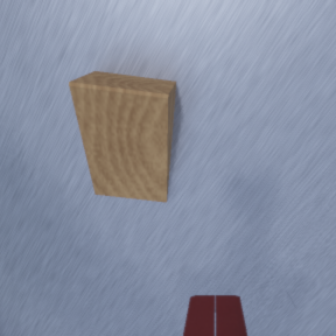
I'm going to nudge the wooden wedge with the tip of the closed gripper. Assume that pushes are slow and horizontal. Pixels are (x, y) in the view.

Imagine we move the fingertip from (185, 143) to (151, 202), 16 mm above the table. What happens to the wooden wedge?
It slides, and turns clockwise by about 10° (seen from above).
